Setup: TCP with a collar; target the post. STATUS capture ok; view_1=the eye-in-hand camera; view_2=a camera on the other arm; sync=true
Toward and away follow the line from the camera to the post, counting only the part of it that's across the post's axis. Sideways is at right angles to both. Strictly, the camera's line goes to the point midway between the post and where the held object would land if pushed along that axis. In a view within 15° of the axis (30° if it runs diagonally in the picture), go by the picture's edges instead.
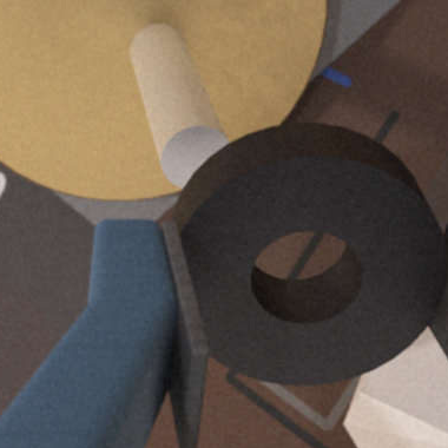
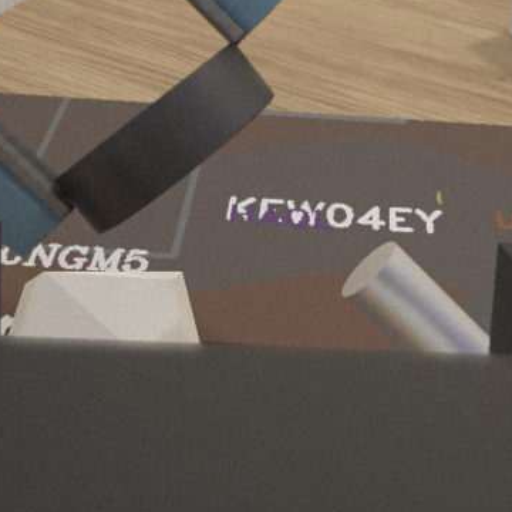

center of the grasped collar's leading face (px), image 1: (295, 237)
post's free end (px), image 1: (196, 158)
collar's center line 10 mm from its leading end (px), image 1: (305, 273)
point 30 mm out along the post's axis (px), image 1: (227, 244)
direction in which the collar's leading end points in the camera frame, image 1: [0.11, -0.46, 0.88]
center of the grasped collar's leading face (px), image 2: (187, 163)
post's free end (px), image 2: (368, 268)
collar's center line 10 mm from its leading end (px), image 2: (148, 115)
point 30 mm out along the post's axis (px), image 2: (245, 147)
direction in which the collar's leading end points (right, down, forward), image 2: [0.61, 0.78, 0.13]
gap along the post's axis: 35.4 mm
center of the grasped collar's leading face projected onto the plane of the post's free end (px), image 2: (338, 310)
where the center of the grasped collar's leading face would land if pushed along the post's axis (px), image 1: (246, 135)

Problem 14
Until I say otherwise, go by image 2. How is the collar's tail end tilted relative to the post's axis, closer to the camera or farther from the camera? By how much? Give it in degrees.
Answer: closer, 1°

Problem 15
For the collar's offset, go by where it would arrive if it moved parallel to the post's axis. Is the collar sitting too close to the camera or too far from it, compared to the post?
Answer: Too close

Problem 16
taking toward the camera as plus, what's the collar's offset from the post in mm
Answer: +4.3 mm

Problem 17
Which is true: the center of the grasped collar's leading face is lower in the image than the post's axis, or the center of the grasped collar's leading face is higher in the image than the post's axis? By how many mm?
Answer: lower, 8.6 mm

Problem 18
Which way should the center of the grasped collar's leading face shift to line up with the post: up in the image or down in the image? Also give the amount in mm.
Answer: up, 8.6 mm

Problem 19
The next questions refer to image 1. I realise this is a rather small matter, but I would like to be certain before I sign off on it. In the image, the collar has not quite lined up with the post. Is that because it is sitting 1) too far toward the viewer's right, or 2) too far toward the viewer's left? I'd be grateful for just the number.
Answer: 1

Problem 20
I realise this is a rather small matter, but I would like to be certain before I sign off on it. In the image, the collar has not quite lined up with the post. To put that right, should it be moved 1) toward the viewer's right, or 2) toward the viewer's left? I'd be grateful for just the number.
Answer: 2

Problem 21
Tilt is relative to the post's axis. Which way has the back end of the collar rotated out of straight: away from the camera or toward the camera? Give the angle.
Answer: Toward the camera, 3°

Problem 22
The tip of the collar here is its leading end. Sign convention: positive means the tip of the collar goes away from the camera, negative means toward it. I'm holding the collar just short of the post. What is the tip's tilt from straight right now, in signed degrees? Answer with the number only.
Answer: 3
